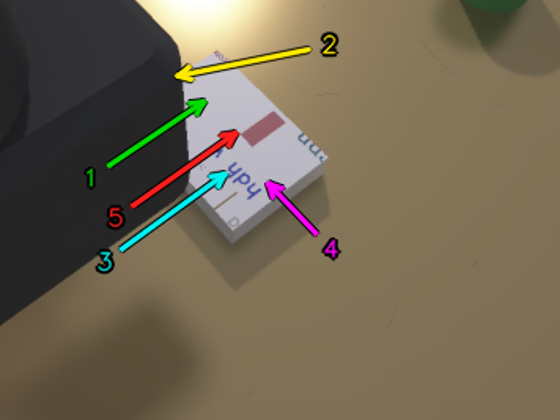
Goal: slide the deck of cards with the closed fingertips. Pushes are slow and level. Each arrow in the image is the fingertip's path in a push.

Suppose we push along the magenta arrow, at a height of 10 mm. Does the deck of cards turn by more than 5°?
No
